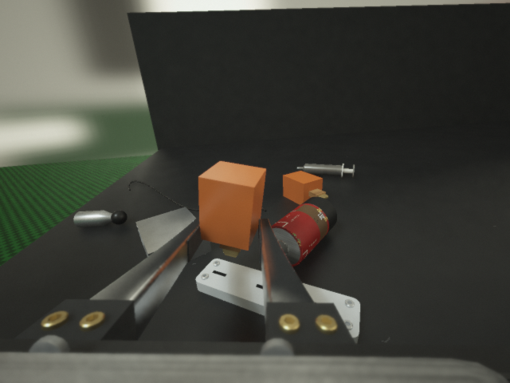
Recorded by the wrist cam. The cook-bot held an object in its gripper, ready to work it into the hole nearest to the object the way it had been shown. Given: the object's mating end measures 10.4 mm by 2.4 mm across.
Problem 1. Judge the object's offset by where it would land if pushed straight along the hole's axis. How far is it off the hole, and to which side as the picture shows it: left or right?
8.9 mm to the right
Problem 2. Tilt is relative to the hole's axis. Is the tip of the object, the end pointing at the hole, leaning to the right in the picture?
No
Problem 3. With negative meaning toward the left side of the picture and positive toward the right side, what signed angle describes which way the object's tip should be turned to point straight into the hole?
+7°
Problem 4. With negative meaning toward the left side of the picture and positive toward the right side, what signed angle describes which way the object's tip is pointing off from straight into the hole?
-7°
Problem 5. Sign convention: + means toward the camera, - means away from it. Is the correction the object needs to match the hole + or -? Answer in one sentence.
The correction is -.
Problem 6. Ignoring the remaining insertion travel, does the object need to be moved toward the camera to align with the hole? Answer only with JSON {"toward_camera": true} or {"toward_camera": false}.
{"toward_camera": false}
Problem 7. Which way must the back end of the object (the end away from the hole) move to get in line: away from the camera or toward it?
Away from the camera
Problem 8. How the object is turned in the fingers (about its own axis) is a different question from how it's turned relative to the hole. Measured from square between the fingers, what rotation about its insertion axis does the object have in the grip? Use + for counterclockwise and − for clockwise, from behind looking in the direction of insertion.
-14°
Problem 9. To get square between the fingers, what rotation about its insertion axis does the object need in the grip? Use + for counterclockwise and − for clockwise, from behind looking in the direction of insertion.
14°
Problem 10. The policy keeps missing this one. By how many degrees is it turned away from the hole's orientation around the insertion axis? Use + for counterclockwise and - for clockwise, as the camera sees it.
11°
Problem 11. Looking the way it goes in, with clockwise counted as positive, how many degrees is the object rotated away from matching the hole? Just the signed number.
-11
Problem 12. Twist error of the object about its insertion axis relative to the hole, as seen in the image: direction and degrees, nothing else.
counterclockwise 11°
